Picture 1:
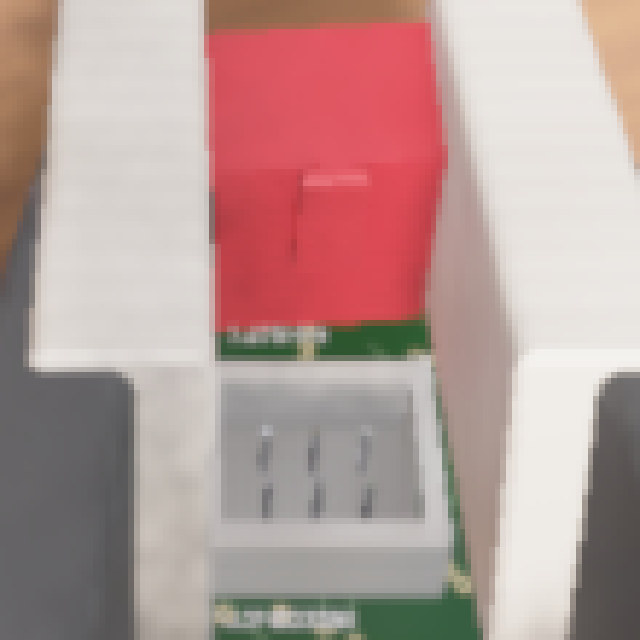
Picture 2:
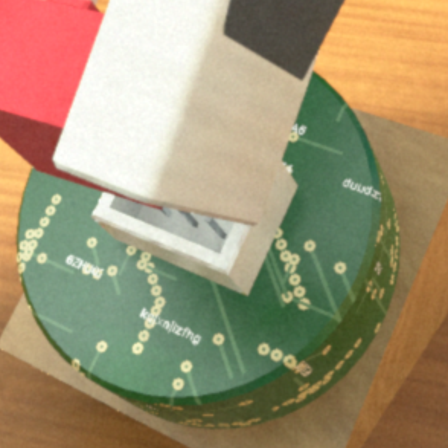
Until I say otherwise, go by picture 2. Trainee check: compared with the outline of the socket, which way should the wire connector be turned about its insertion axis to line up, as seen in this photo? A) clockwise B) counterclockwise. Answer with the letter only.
A
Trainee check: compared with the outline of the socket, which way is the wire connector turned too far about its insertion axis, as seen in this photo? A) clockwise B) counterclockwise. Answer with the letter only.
B
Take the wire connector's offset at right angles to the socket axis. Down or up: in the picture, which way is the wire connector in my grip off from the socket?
down
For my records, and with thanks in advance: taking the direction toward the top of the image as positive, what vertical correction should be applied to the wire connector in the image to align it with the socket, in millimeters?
+4 mm
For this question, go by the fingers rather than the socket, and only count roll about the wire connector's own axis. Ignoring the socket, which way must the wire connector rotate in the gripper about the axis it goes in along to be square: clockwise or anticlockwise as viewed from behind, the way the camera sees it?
clockwise
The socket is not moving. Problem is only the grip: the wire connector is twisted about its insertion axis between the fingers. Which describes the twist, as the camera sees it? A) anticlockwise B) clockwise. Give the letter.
A
